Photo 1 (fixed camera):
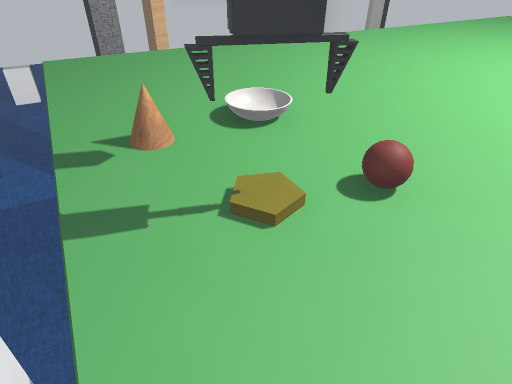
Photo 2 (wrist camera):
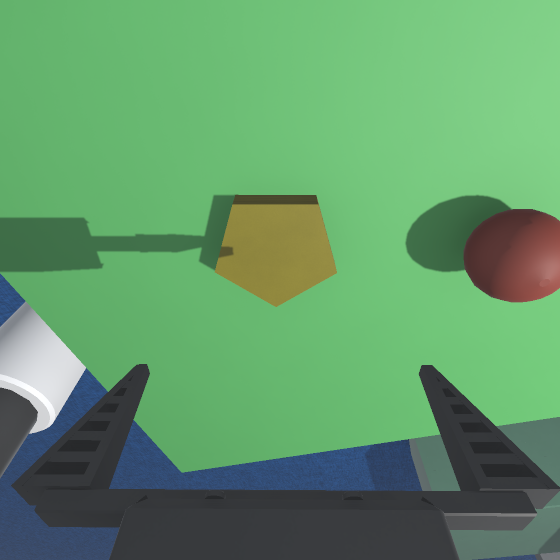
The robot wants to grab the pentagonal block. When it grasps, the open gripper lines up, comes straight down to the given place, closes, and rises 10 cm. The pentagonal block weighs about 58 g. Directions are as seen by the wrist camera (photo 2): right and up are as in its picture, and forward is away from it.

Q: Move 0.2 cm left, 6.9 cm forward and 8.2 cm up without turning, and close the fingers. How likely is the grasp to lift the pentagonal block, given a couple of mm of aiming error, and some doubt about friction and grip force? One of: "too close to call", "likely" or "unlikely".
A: too close to call
